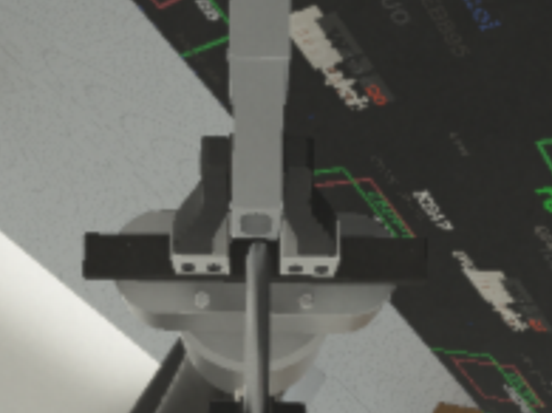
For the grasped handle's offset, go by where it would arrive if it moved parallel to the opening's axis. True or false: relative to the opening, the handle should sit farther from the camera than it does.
False
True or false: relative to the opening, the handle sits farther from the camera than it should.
True
